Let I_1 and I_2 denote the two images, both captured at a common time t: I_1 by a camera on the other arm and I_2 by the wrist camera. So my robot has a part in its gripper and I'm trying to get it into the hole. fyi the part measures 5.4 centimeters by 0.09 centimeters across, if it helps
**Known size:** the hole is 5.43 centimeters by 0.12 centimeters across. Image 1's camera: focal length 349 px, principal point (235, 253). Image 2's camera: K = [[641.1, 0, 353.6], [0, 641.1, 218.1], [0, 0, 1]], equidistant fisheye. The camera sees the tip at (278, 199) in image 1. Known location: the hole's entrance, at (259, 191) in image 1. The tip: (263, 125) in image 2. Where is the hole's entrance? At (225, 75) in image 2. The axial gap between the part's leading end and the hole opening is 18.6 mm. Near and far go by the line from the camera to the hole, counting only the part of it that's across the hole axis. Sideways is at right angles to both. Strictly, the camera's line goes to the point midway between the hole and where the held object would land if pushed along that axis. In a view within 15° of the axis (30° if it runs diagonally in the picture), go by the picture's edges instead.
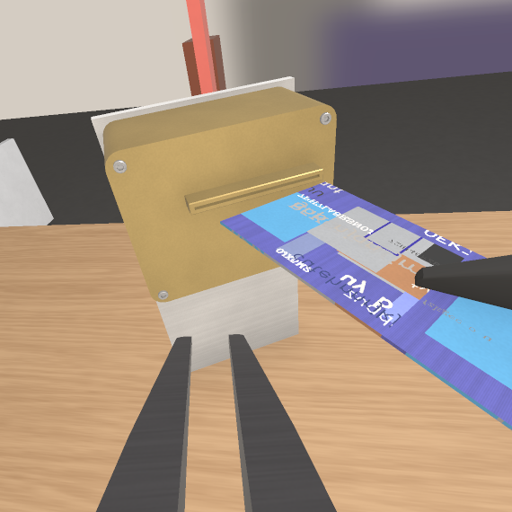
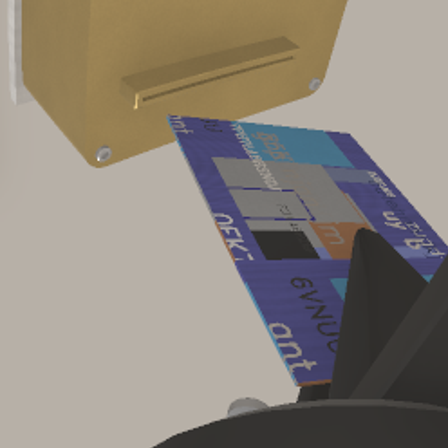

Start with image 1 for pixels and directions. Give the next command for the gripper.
Swing the part's back end 14° to the left and 19° nearer to the camera, pivoting on its tip. Roll it 10° anticlockwise, as seen from its back end. Shift the part 3 mm to the left and 4 mm further from the camera. Then slide it straight in.

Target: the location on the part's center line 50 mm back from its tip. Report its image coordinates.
(411, 274)

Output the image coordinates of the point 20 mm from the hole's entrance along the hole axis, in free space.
(279, 213)

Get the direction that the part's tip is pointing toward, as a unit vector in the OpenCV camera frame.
[-0.66, -0.50, 0.57]

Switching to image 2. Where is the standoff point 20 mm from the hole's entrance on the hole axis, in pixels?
(272, 112)

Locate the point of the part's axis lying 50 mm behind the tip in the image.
(344, 241)

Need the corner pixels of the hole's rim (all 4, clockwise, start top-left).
(146, 96), (293, 55), (292, 59), (146, 100)

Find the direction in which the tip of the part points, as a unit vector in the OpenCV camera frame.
[-0.44, -0.59, 0.68]

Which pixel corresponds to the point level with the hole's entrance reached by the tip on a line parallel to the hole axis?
(221, 90)

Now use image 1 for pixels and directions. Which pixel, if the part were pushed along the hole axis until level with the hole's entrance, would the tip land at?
(259, 180)

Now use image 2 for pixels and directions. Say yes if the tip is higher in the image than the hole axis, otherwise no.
no

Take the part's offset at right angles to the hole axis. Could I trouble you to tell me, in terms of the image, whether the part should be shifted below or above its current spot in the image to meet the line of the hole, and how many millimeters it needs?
Above, 4 mm

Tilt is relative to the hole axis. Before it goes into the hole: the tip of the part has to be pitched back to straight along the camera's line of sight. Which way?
Toward the lens

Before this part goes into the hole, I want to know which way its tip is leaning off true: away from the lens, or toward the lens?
Away from the lens
